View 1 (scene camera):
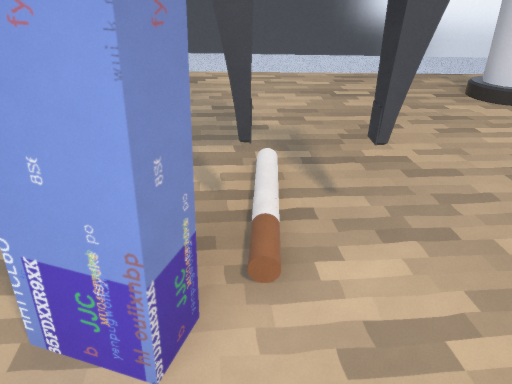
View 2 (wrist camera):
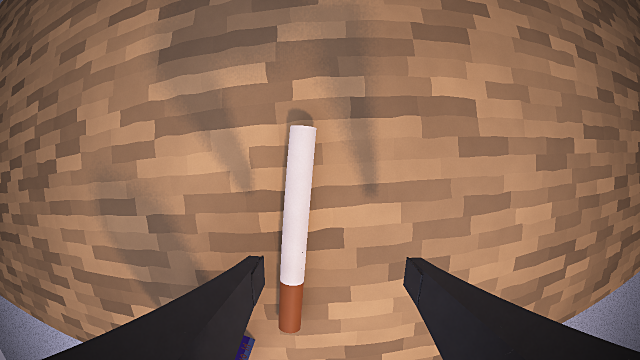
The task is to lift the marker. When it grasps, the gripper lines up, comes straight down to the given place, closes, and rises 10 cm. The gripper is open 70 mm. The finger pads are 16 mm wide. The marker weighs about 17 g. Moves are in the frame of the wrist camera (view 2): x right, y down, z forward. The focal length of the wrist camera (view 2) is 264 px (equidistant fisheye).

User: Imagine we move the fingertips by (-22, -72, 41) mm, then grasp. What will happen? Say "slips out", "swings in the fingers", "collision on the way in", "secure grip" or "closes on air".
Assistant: secure grip

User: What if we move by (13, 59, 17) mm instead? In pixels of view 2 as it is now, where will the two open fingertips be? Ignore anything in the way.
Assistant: (297, 347) and (407, 344)

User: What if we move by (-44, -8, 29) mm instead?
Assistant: (205, 237) and (317, 244)

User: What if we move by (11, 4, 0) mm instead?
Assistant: (286, 278) and (423, 276)

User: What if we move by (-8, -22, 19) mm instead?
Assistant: (255, 220) and (382, 223)

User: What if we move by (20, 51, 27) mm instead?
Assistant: (308, 329) and (414, 325)

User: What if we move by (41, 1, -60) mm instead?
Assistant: (368, 341) and (547, 307)

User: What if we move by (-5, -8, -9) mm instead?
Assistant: (248, 258) and (401, 261)
